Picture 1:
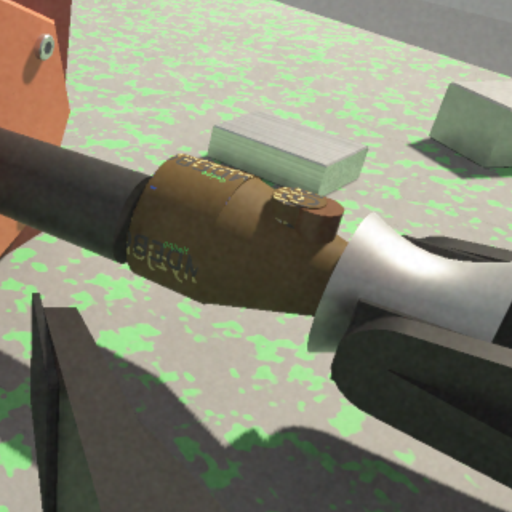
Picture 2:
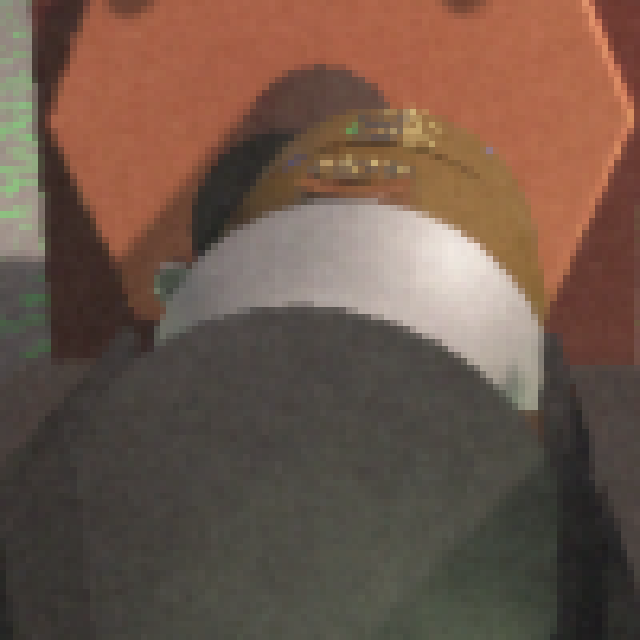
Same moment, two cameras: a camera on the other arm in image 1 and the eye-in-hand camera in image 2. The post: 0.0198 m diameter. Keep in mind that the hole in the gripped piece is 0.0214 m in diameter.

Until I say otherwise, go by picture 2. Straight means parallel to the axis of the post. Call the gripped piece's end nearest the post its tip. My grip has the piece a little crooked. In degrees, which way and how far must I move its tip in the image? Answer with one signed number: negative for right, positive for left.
3°

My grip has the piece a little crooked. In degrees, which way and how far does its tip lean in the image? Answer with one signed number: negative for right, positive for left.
-3°

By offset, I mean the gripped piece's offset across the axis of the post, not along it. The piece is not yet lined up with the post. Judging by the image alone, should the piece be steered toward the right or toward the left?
Toward the left

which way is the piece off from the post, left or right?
right
